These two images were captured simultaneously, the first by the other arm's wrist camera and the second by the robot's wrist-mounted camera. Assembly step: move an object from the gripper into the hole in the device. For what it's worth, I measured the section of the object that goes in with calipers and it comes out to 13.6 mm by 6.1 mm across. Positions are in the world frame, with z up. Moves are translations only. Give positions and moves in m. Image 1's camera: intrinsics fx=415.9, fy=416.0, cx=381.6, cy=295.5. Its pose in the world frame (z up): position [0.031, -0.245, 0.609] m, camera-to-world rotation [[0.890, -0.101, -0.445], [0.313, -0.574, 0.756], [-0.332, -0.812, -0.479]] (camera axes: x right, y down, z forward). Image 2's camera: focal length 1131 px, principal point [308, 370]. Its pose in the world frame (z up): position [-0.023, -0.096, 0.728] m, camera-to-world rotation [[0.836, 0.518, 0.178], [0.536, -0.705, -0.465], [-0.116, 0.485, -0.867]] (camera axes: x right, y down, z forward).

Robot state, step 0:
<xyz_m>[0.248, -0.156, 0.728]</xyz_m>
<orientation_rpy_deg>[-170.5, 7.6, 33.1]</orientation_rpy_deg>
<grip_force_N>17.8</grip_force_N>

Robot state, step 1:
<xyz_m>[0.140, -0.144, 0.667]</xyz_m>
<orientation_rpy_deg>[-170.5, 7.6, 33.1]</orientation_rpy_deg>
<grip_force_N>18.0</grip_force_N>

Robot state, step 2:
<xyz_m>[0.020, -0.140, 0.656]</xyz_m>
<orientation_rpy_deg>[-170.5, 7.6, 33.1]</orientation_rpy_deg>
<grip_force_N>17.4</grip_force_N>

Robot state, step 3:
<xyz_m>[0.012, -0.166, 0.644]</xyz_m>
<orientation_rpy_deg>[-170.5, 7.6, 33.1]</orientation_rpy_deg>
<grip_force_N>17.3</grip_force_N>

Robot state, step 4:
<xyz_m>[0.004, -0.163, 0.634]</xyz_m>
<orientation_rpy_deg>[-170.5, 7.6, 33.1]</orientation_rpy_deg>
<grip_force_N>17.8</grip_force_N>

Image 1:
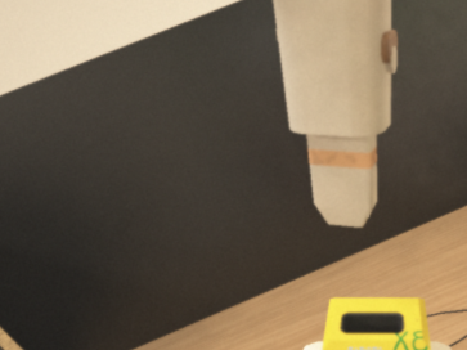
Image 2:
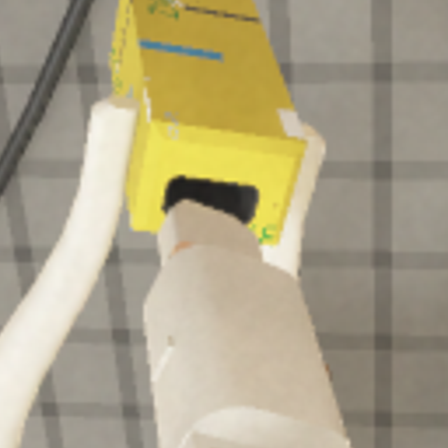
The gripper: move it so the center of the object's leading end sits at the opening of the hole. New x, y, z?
[0.004, -0.171, 0.610]
